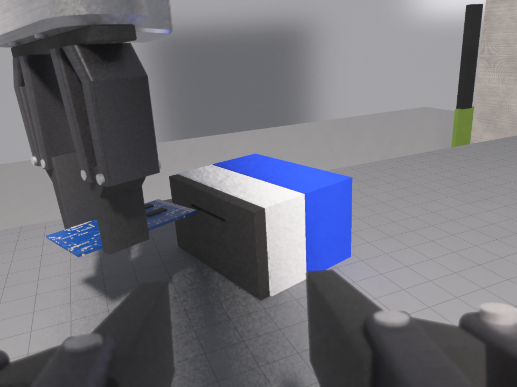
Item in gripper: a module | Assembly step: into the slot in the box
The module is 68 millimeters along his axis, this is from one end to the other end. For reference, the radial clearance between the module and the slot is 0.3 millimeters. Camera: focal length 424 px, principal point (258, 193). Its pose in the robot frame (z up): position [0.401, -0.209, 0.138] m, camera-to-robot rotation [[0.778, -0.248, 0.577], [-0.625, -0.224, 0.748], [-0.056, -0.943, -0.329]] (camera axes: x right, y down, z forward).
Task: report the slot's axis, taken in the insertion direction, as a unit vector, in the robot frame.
[1.00, 0.00, 0.00]
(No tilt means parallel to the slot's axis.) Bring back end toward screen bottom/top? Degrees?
Toward screen top, 3°
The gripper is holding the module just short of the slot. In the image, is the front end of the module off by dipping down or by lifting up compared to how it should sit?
up
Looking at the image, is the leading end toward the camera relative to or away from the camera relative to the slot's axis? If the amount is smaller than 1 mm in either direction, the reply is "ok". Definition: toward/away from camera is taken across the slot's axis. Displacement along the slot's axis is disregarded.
Toward
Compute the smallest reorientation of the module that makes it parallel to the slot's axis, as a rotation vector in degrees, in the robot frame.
[0, 0, -7]
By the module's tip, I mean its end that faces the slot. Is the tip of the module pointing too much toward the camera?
No
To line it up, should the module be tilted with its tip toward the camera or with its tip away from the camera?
Tilt it 6° with its tip toward the camera.
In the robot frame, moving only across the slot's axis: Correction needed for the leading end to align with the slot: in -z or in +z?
-z
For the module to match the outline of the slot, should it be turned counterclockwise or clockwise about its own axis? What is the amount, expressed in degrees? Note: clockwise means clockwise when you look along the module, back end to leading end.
Clockwise, 3°
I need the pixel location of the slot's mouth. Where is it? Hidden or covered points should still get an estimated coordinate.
(207, 212)
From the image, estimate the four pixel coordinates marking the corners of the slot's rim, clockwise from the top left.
(191, 203), (225, 219), (225, 223), (191, 206)
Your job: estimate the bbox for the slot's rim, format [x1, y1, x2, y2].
[191, 203, 225, 223]
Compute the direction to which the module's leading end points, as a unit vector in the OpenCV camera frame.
[0.70, -0.27, 0.66]
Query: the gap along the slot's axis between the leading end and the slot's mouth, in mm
19.4 mm
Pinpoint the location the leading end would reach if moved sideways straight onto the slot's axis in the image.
(180, 221)
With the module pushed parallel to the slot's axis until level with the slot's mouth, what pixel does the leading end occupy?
(204, 197)
